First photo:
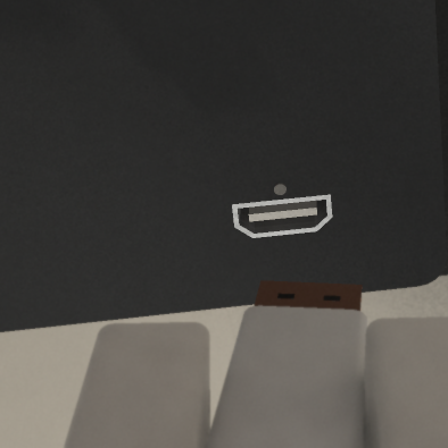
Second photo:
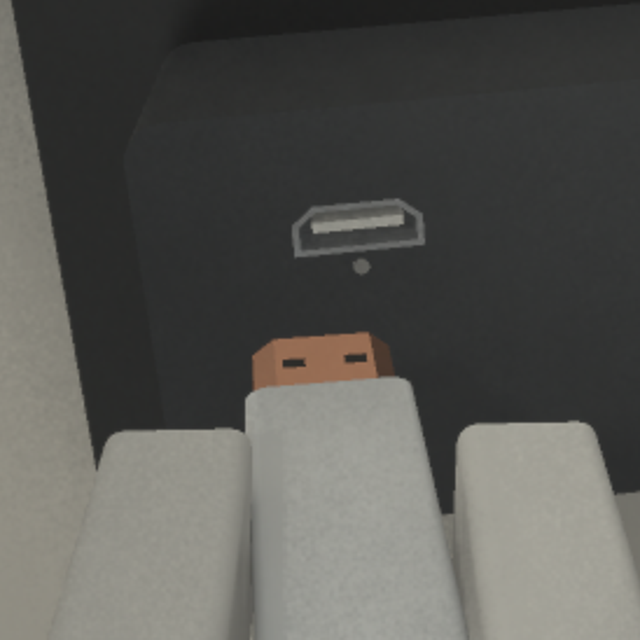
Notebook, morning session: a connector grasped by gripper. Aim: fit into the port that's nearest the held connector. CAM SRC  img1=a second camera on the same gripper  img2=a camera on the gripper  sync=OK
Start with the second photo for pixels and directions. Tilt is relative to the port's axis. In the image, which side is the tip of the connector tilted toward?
Left
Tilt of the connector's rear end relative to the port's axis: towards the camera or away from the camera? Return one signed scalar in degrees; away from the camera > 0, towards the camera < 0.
+5
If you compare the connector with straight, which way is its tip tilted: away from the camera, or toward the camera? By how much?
Toward the camera, 5 degrees
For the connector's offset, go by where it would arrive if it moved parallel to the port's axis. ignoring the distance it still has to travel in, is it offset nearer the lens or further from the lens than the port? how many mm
further from the lens, 2 mm
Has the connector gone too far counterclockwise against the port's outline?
No
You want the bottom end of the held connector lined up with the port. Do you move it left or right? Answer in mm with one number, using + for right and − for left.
+4
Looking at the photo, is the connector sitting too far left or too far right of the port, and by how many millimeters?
Too far left, 4 mm
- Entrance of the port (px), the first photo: (283, 217)
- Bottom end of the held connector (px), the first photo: (311, 296)
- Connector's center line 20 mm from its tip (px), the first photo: (297, 381)
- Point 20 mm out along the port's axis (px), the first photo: (282, 287)
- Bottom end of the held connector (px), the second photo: (321, 352)
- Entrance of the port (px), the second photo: (357, 226)
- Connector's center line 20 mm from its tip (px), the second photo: (339, 492)
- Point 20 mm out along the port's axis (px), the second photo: (358, 312)
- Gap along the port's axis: 25 mm
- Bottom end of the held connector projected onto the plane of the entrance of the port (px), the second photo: (325, 240)
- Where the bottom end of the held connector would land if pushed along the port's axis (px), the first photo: (307, 207)
